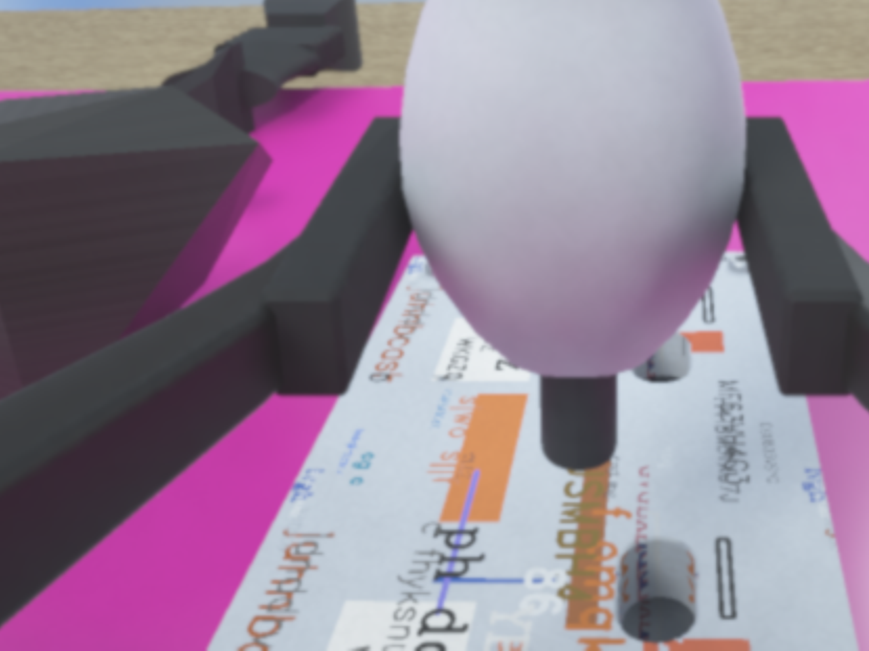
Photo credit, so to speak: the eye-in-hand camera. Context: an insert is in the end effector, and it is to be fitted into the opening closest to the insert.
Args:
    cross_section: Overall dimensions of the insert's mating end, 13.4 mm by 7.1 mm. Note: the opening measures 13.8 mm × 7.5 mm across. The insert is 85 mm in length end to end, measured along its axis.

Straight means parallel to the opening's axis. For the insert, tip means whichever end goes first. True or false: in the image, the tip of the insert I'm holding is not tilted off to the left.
False

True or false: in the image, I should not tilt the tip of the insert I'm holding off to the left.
True

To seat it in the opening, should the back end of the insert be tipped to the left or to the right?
left

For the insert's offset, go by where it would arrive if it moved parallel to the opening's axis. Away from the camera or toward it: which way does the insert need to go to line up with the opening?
toward

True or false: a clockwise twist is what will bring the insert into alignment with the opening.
True

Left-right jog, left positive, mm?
-7 mm
